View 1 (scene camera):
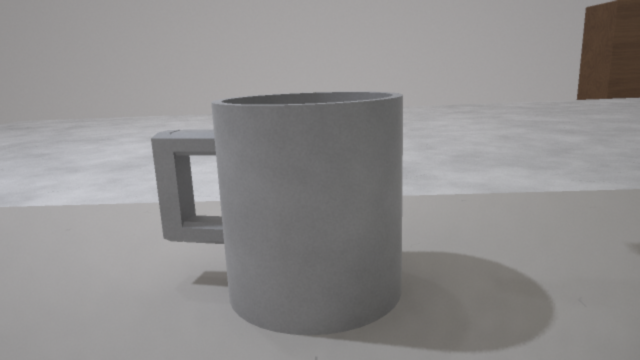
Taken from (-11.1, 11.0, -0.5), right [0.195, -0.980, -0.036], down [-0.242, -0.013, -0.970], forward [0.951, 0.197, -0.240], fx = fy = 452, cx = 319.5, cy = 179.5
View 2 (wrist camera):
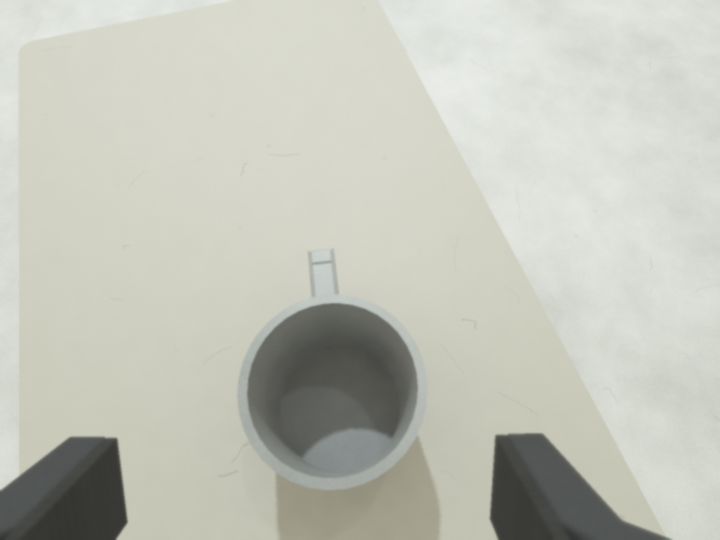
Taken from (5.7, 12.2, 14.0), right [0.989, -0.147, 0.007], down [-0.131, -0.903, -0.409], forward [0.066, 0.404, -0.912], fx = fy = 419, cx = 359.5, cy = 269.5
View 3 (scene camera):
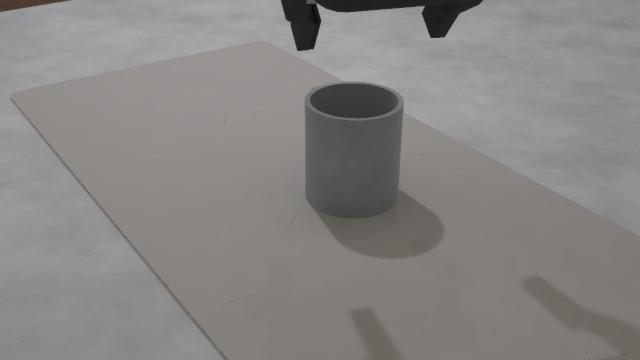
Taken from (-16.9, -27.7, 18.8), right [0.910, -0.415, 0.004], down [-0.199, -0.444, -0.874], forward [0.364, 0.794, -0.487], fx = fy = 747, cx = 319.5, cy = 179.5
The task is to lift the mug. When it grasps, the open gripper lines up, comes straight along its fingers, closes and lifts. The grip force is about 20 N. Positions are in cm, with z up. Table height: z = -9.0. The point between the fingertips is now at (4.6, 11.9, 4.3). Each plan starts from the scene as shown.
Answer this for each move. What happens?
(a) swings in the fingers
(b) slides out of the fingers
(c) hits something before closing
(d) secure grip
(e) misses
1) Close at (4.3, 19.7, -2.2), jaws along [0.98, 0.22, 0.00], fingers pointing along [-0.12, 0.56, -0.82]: b
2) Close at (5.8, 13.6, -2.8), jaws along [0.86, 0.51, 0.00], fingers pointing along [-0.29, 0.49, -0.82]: d
